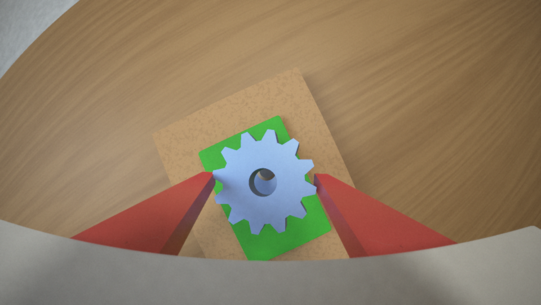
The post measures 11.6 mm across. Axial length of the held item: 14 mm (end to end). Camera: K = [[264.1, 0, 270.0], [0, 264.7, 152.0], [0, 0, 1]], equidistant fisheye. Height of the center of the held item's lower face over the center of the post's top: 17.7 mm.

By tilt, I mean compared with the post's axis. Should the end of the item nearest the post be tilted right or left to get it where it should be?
left
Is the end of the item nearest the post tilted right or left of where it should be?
right
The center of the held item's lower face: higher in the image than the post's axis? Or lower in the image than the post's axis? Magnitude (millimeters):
lower, 5.6 mm
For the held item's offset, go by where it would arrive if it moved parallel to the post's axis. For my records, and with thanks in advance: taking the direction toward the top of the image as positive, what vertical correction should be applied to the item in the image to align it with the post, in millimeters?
+5.6 mm
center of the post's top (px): (266, 170)
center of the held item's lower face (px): (266, 181)
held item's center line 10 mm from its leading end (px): (264, 182)
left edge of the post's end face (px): (259, 170)
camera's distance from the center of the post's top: 15.4 cm
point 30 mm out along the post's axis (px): (266, 170)
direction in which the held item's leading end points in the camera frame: [0.12, 0.08, 0.99]
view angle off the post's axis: 0.3 deg
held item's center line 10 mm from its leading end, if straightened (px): (267, 182)
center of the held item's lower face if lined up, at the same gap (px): (266, 170)
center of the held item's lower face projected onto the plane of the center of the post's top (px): (266, 180)
